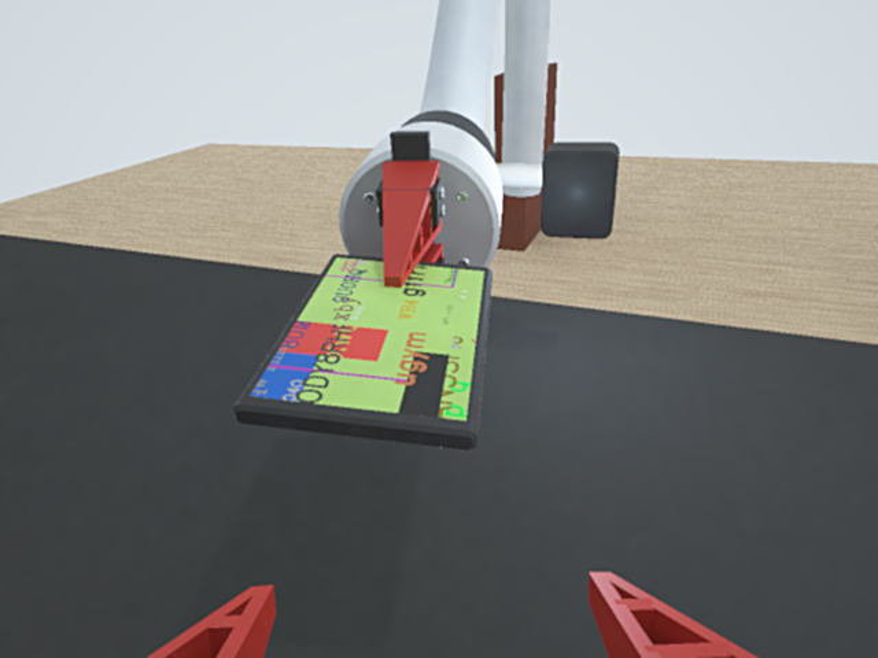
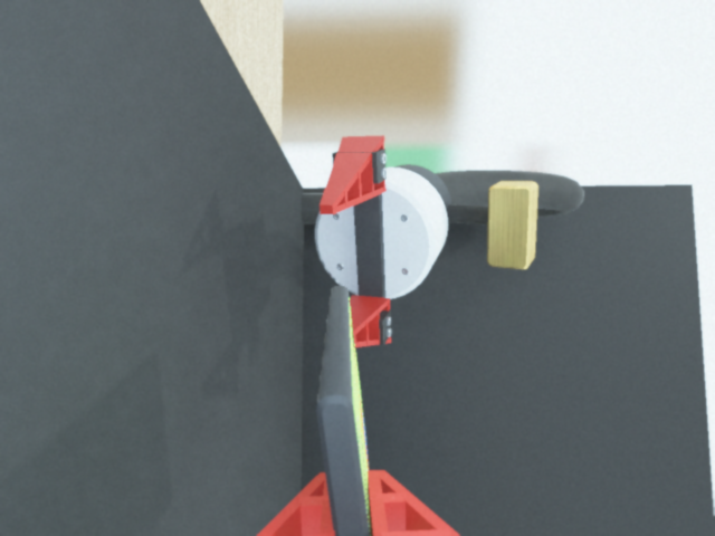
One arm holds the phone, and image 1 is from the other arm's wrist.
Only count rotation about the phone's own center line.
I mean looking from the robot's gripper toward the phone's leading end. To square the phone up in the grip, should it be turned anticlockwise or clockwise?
Clockwise
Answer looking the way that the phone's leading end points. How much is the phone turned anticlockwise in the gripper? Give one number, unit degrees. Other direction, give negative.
5
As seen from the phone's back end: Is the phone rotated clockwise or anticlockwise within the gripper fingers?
Anticlockwise
